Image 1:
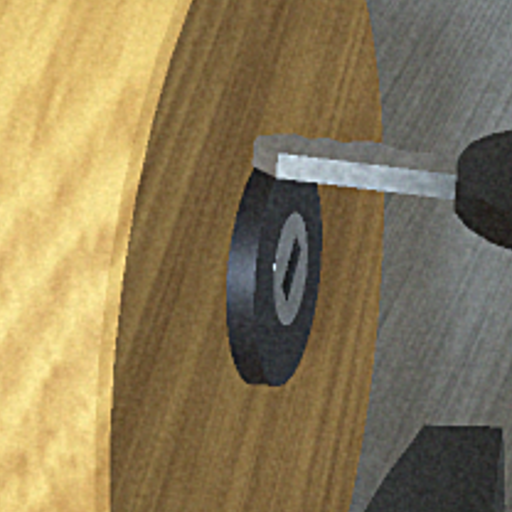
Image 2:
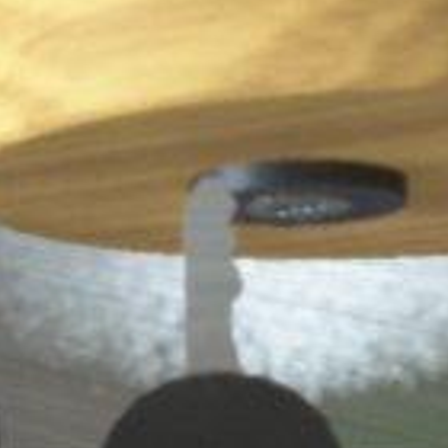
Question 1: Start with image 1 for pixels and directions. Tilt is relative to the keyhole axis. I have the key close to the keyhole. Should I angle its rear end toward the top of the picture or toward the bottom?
Top
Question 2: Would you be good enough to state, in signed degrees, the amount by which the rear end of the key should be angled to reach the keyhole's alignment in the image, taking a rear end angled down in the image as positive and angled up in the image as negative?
-4.2°
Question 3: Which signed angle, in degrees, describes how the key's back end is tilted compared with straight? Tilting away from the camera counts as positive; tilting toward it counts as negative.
+3.1°
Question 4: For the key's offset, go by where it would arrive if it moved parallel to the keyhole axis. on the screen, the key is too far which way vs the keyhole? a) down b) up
b
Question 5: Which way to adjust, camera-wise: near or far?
Far.
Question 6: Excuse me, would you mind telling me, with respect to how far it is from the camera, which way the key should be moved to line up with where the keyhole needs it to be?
Farther from the camera
